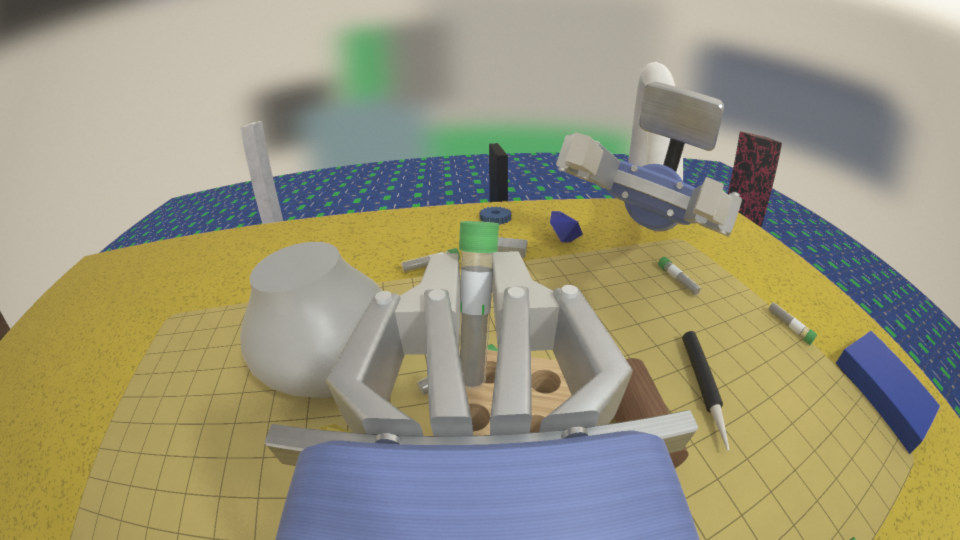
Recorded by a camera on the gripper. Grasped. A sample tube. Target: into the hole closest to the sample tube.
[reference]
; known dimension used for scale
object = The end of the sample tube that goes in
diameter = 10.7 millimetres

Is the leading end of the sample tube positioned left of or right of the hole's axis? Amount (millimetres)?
0.2 mm right
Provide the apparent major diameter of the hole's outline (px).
35
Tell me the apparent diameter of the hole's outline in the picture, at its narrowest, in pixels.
28
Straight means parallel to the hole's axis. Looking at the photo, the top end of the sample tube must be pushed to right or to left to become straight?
left
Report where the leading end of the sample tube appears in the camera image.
(471, 383)
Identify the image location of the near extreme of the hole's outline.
(473, 431)
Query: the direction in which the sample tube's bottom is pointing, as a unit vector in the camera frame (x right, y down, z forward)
[-0.05, 0.98, 0.20]
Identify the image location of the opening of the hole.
(472, 417)
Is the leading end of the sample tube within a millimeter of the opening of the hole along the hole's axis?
no
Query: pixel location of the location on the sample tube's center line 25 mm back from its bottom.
(474, 320)
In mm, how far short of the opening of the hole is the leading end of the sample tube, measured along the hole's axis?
19.2 mm
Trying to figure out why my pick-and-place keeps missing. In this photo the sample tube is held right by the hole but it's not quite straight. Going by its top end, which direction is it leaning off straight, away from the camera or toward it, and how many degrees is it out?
Away from the camera, 20°
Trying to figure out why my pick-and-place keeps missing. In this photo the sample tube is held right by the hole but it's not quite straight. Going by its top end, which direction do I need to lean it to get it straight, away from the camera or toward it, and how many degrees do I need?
Toward the camera, 20°
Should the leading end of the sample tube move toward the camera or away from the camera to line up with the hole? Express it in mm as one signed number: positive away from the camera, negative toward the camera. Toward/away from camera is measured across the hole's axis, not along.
-2.3
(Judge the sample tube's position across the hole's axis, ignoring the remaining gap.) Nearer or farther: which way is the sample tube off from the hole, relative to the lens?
Farther
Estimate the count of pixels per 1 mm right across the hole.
2.5
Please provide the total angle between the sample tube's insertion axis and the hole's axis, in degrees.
21
